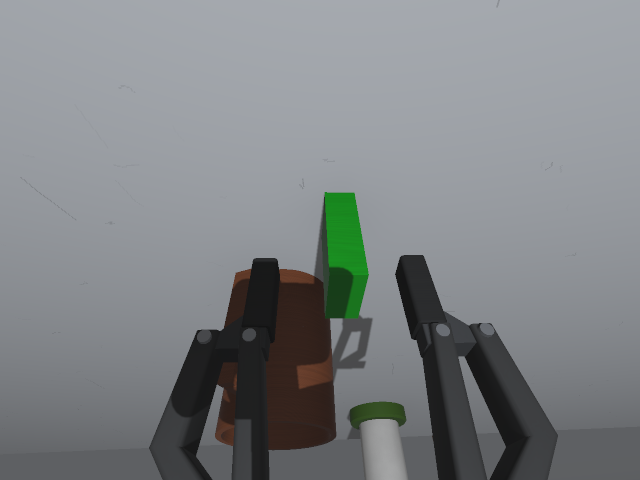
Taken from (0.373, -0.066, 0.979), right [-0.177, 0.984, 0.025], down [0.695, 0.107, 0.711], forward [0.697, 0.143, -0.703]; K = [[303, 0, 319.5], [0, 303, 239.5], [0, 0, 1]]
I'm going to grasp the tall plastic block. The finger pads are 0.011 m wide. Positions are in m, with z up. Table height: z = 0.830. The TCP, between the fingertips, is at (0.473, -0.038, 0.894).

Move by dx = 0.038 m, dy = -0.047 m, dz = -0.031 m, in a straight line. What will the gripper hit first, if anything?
The tall plastic block

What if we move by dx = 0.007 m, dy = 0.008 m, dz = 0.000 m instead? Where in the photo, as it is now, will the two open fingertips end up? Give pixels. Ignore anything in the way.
(295, 279) and (407, 276)

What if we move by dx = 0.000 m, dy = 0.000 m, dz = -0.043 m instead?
(284, 205) and (380, 203)

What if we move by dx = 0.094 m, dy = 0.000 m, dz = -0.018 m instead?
(269, 332) and (344, 331)

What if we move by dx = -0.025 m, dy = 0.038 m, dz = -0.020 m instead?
(372, 205) and (488, 203)

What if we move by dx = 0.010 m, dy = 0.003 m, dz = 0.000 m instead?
(284, 281) and (396, 279)

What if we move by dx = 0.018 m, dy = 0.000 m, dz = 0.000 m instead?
(275, 291) and (384, 288)

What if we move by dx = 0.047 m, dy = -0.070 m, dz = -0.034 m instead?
(157, 262) and (245, 260)
